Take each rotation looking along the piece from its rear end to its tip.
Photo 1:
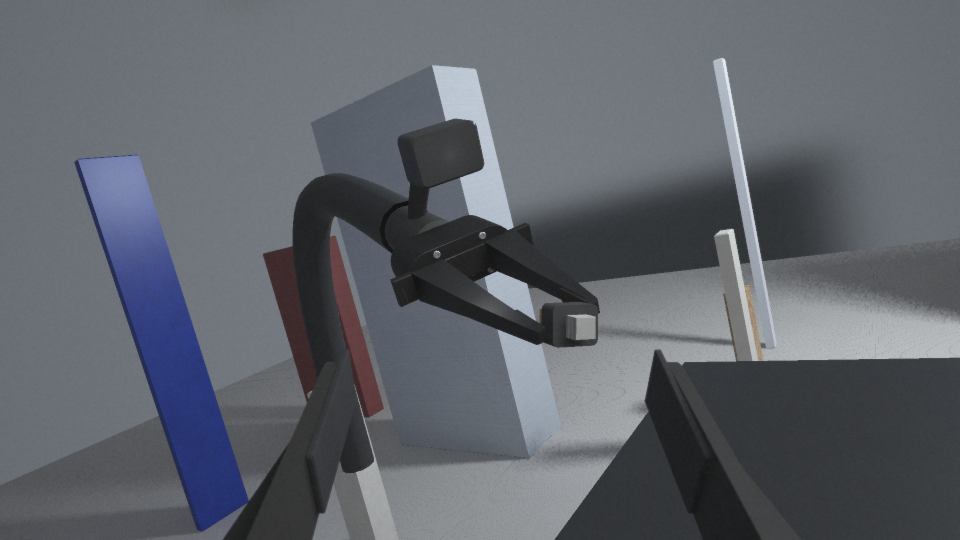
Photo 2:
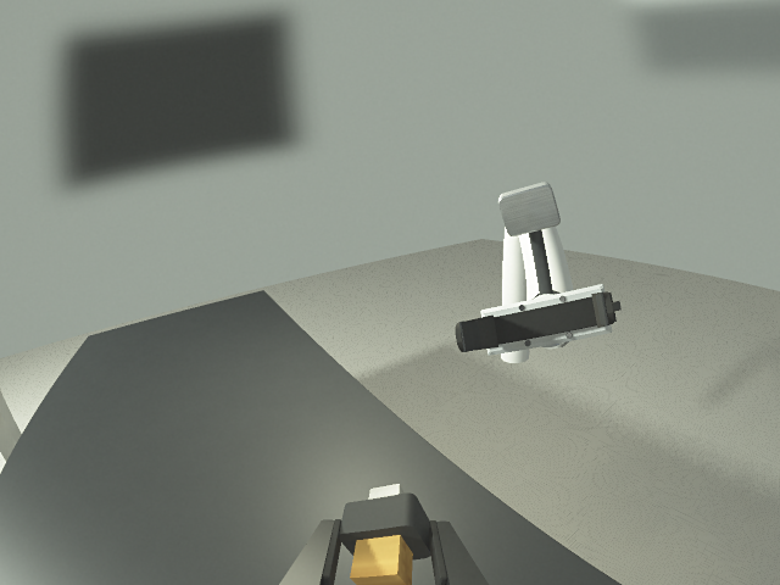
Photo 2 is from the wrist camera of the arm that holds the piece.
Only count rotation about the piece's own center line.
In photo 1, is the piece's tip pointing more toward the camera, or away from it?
toward

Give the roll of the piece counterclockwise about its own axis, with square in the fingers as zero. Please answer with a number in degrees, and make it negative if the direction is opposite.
22
